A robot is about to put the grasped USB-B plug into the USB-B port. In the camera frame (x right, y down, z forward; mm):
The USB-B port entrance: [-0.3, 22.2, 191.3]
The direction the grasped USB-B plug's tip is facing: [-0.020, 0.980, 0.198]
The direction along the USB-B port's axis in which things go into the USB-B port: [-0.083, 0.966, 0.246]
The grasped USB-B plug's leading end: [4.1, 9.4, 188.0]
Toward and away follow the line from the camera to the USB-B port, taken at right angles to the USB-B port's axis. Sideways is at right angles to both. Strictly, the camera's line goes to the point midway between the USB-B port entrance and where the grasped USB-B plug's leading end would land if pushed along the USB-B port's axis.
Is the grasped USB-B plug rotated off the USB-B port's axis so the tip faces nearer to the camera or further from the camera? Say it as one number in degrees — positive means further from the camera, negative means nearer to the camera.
-2.7

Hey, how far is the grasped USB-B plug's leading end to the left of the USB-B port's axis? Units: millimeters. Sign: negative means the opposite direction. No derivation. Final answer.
-3

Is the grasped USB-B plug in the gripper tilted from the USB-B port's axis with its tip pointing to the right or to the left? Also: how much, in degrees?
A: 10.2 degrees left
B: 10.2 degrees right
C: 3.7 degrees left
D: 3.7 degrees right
D
